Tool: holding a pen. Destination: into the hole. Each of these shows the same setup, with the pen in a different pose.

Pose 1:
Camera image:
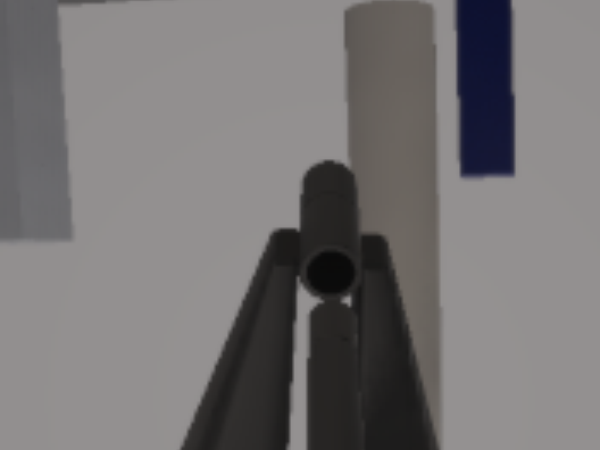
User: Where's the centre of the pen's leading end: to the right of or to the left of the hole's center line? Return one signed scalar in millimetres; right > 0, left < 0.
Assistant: 0.0

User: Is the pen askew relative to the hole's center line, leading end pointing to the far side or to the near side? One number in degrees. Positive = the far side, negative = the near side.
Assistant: 0

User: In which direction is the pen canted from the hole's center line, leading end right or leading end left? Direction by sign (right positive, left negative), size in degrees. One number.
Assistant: 0
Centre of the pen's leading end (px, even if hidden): (332, 317)

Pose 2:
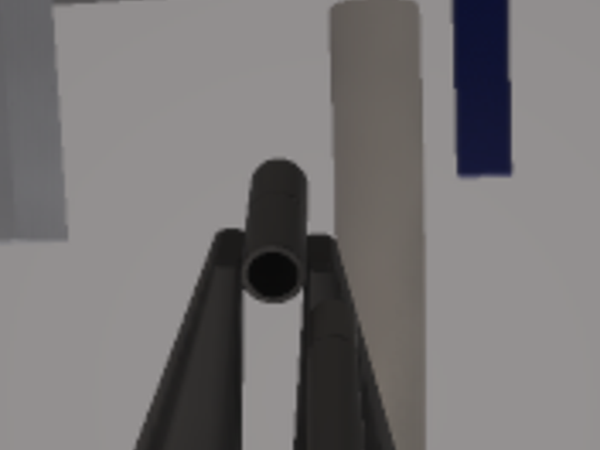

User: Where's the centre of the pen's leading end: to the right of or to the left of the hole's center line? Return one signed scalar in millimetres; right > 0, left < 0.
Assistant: 10.9

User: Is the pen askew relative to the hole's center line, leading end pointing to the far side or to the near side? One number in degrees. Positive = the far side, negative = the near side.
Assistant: 0

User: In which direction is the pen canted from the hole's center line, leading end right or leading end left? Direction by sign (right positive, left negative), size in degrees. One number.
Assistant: 0
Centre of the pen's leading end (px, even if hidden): (332, 317)

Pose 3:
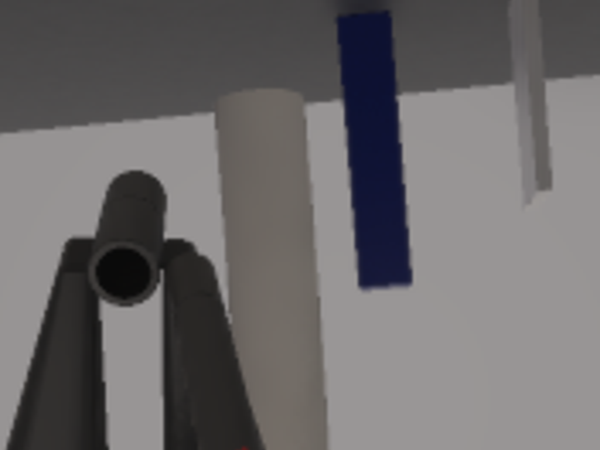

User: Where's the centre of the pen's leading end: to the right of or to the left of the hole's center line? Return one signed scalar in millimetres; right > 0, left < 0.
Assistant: 11.1

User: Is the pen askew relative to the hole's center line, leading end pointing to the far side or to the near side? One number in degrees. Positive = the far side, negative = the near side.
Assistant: -10

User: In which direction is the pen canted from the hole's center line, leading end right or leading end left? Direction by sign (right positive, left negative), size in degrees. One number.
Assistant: -8
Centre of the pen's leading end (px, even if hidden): (189, 271)

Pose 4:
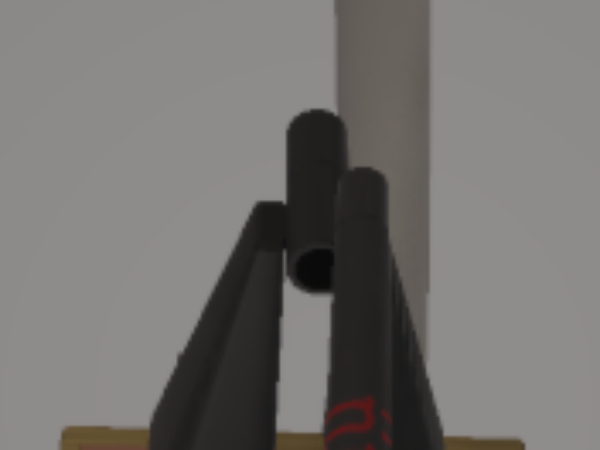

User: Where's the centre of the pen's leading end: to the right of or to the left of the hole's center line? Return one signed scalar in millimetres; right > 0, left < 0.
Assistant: 7.9

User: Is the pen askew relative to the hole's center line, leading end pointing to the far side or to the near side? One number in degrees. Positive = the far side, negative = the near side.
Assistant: 0

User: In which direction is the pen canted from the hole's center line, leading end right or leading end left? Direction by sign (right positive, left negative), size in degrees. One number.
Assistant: 3
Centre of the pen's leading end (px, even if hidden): (363, 185)

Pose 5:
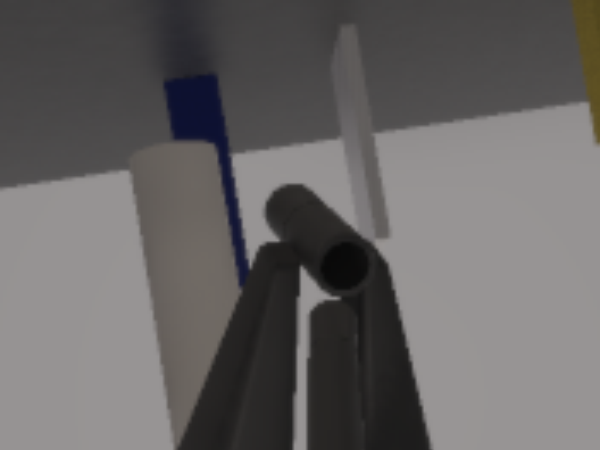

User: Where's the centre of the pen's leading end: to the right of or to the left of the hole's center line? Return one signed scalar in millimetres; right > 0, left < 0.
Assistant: -5.9

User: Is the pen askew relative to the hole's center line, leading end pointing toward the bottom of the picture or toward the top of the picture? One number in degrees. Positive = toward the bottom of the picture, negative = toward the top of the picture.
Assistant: -9

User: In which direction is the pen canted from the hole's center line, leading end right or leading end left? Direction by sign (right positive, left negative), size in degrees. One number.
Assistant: 14
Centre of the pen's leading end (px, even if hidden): (332, 317)

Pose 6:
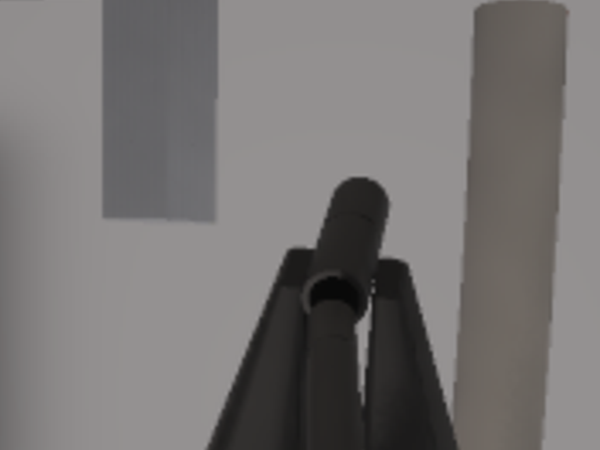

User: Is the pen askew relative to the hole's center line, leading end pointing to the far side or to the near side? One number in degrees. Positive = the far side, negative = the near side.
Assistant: 2

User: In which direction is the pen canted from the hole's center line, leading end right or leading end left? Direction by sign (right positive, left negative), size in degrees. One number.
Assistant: -8
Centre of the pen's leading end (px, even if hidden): (332, 317)

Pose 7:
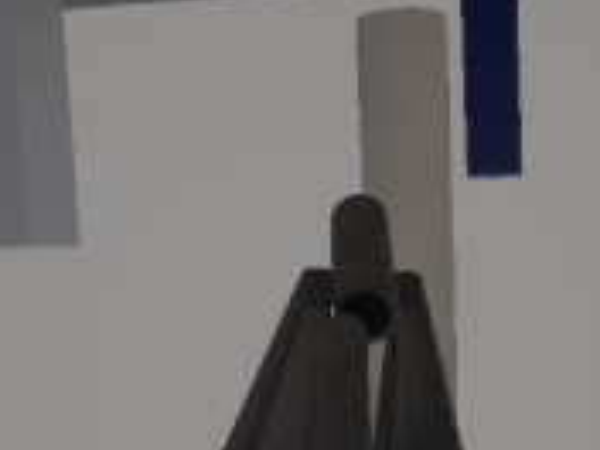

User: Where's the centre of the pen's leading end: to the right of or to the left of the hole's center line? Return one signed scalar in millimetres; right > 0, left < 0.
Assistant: -4.4

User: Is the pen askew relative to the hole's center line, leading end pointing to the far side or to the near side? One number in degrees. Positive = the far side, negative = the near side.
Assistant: 1

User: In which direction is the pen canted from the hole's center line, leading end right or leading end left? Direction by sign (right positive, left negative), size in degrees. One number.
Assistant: 1
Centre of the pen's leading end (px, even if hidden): (343, 331)

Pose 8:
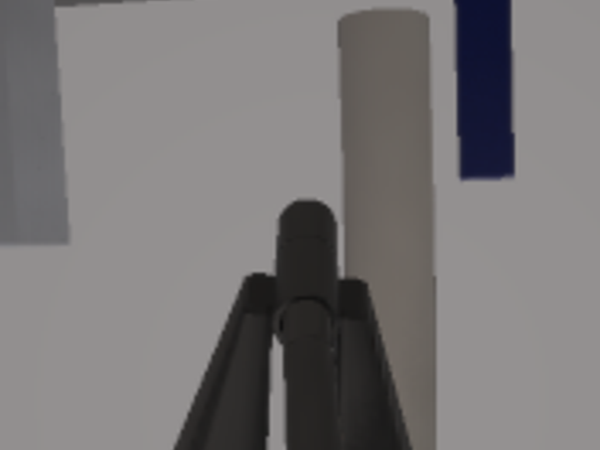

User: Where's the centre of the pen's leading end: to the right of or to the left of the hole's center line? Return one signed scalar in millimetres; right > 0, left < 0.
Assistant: 0.1

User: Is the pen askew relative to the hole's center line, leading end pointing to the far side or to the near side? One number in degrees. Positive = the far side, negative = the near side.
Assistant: 0

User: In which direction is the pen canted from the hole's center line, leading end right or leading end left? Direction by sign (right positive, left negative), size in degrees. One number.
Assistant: -2
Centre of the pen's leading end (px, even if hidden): (306, 318)
